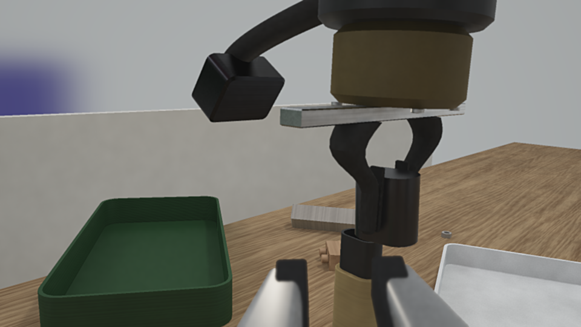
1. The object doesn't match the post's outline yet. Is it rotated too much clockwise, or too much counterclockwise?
It's rotated too much counterclockwise.
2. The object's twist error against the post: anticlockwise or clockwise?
The twist error is anticlockwise.
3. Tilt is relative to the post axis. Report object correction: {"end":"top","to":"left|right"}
{"end":"top","to":"right"}
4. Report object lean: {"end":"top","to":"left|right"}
{"end":"top","to":"left"}
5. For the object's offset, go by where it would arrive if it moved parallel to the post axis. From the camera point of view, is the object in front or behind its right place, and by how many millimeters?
In front, 28.8 mm
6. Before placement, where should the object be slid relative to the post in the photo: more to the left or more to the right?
It should be slid more to the left.
